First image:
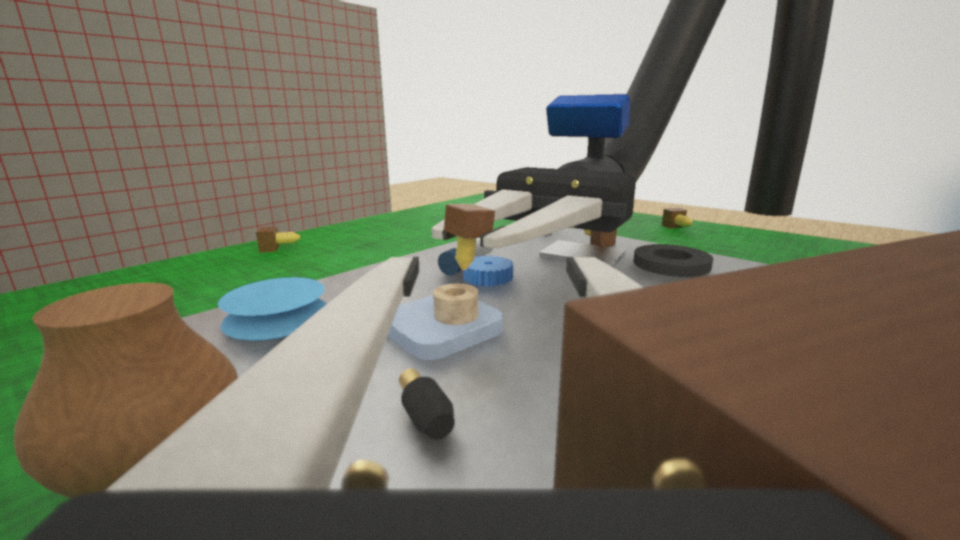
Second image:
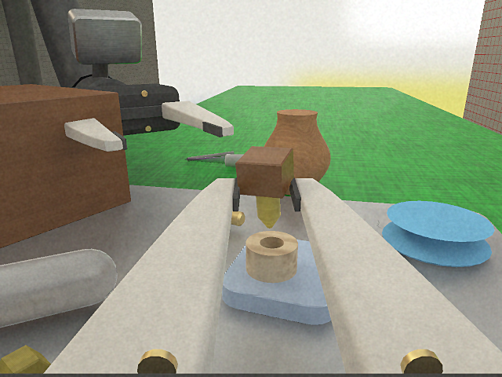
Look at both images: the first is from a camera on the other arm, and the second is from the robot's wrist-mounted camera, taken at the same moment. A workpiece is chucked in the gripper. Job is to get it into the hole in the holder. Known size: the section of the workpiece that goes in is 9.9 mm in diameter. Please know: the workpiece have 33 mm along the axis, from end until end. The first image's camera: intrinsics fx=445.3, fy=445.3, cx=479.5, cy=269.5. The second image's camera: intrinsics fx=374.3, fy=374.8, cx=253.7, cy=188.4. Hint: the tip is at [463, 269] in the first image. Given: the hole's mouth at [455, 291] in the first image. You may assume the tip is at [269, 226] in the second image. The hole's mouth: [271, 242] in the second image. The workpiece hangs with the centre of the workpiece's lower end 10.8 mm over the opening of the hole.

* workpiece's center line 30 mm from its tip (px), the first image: [469, 213]
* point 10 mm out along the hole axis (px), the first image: [455, 273]
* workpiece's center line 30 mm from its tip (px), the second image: [265, 162]
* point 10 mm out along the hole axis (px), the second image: [272, 222]
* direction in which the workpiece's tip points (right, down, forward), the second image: [0.07, 0.89, 0.44]
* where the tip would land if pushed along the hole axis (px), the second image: [269, 249]
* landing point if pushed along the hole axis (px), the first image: [464, 288]
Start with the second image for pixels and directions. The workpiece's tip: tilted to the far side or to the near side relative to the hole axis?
far side
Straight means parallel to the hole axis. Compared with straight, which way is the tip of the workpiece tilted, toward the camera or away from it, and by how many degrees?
Away from the camera, 6.5°
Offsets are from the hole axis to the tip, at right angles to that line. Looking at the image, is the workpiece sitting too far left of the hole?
Yes
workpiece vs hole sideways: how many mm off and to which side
1.0 mm, left
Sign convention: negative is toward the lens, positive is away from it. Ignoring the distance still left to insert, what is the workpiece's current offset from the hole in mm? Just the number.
-6.2
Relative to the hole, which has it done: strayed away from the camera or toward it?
toward
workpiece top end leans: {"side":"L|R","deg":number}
{"side":"L","deg":3.9}
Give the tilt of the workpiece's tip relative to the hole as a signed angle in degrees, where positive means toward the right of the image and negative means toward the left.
+3.9°
